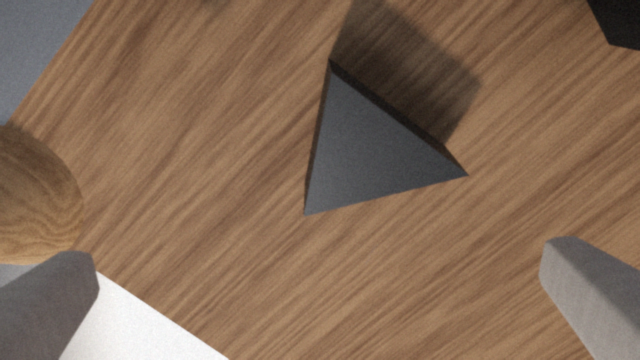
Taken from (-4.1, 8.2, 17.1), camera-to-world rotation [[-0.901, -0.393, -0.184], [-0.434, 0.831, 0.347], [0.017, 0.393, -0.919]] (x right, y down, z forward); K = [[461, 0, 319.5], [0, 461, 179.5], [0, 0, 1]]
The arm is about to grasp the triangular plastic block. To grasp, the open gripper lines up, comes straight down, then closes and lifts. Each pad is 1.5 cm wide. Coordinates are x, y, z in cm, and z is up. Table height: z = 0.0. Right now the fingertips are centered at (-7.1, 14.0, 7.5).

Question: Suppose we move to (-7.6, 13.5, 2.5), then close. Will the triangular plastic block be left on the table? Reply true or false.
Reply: false

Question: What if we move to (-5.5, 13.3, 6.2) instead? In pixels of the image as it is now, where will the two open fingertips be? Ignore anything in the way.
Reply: (64, 201) and (483, 189)

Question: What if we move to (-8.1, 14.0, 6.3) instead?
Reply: (150, 260) and (550, 248)
